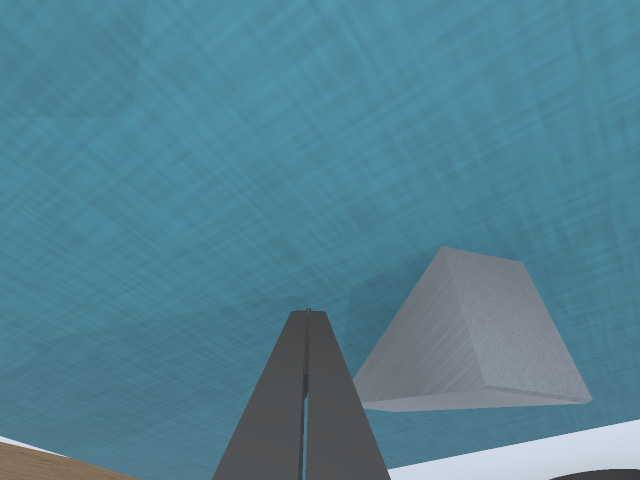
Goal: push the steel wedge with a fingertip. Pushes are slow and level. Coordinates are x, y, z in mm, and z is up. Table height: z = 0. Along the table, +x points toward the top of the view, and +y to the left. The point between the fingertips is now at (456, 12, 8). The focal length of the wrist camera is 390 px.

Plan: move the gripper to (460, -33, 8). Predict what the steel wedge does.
It slides, and turns clockwise by about 20° (seen from above).

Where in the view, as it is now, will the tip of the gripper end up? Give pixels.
(449, 314)

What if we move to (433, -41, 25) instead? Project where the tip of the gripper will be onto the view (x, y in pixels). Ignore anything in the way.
(468, 404)

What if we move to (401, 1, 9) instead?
(338, 397)

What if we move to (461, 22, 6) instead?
(279, 307)
